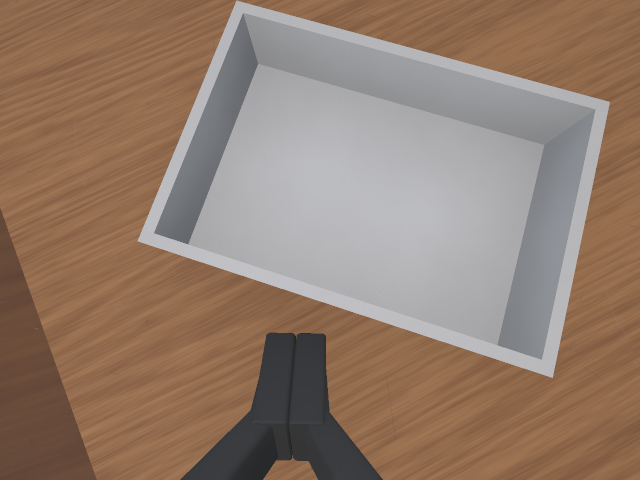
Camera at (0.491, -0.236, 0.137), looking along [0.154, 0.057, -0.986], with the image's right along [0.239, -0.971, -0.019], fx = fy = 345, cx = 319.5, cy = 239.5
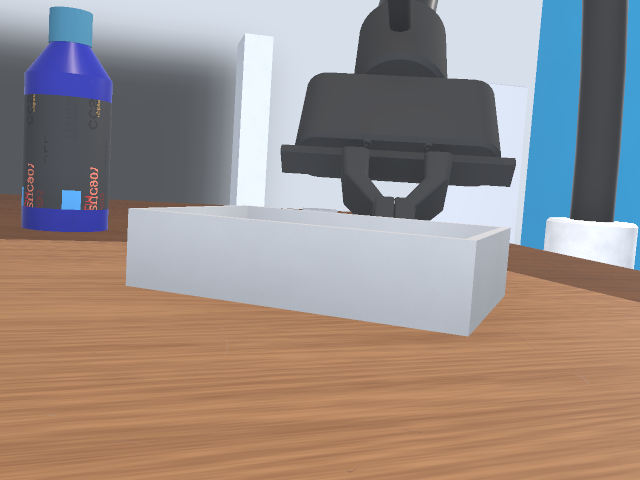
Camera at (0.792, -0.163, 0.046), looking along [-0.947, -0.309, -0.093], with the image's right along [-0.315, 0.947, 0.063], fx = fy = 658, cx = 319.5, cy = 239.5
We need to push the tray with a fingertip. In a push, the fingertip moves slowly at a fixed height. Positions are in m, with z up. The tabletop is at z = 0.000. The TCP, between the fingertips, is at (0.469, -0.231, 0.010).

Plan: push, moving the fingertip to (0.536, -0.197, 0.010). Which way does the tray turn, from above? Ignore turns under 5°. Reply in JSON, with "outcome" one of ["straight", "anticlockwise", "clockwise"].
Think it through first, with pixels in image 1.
The push goes from (297, 355) to (255, 158).
In image 1, it goes mostly up.
The center of mass is at (370, 189).
The push's line passes left of the center of mass.
Pushing up, left of the center of mass, turns it clockwise.
Answer: {"outcome": "clockwise"}

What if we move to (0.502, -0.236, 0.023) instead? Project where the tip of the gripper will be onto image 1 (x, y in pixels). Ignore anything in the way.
(334, 265)

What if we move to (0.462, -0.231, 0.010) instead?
(293, 374)
